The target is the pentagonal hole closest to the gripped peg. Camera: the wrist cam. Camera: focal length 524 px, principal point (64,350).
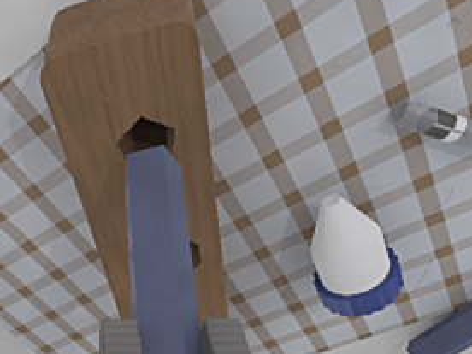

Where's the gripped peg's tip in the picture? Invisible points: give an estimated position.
(150,167)
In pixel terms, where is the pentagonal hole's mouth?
(147,146)
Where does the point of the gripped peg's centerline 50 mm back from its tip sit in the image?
(163,314)
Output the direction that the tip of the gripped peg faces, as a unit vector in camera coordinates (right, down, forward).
[0.00, -0.92, 0.40]
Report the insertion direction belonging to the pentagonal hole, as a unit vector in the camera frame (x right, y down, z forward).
[0.07, -0.79, 0.61]
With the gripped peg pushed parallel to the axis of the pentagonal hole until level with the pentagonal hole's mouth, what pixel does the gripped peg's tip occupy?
(149,154)
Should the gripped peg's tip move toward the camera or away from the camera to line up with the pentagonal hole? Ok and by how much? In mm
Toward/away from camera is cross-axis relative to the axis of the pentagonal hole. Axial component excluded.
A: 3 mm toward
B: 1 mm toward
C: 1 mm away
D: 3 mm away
A
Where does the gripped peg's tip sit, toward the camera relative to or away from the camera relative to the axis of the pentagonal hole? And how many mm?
Away, 3 mm
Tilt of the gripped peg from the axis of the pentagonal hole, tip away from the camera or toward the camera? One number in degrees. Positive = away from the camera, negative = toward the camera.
-15.1
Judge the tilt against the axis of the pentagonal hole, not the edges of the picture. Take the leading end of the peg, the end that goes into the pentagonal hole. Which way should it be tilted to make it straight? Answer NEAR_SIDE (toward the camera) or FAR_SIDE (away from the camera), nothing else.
FAR_SIDE
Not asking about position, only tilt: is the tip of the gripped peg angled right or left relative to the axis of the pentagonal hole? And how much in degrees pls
Left, 1.8 degrees
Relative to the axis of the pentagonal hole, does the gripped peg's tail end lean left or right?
Right
